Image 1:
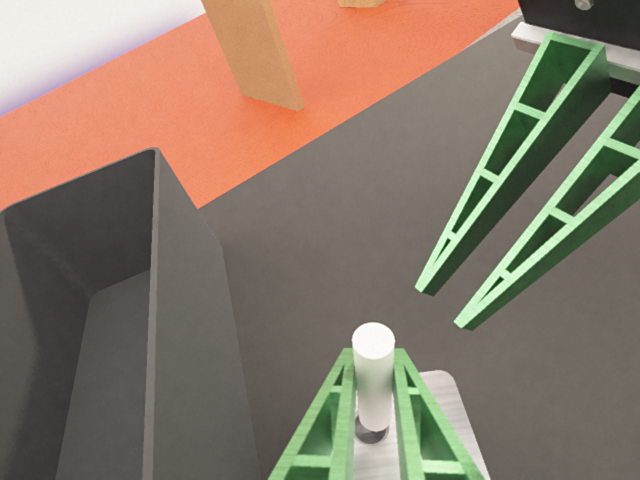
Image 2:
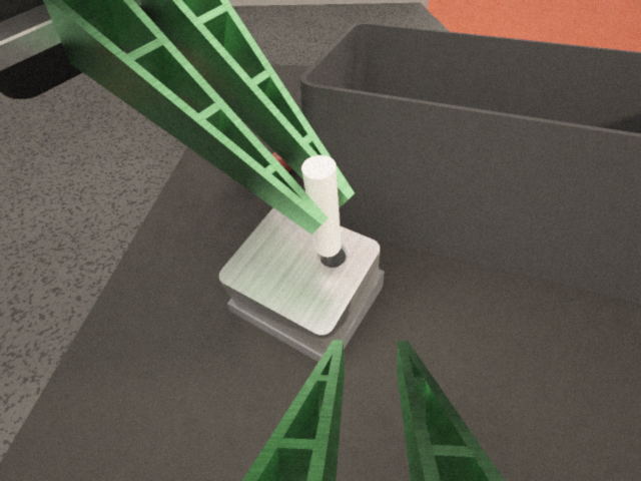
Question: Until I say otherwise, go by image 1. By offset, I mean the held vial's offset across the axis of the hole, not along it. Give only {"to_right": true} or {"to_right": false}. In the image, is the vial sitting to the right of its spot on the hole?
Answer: {"to_right": true}

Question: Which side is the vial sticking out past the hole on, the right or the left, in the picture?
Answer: right
